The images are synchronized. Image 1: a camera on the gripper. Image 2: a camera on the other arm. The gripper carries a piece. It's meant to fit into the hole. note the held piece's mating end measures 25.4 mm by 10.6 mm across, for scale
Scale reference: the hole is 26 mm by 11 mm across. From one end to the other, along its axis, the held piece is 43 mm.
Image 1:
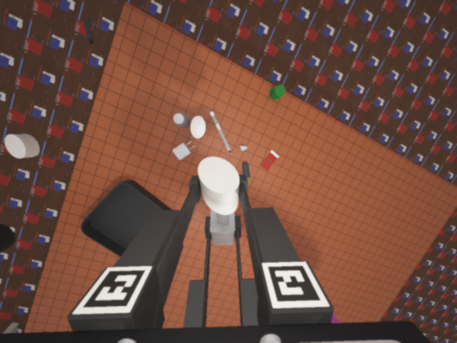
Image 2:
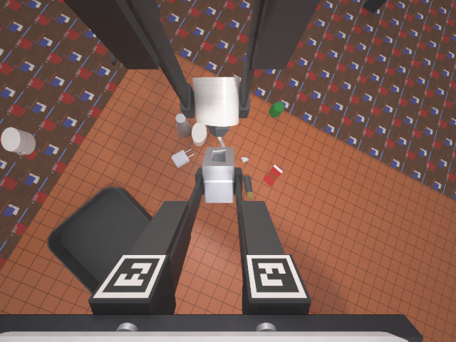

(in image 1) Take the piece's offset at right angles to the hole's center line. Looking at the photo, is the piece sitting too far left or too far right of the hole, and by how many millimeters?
Too far left, 1.4 mm

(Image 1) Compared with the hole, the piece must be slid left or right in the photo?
Right

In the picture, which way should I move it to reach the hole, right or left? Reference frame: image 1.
right

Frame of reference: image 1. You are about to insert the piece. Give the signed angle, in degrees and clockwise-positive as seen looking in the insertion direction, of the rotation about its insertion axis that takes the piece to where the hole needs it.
+28°

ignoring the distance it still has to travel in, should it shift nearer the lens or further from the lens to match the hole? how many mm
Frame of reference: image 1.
nearer the lens, 3.4 mm

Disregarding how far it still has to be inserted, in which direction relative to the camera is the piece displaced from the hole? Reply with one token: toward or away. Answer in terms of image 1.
away

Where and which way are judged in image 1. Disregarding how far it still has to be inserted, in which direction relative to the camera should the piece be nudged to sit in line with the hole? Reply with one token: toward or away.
toward
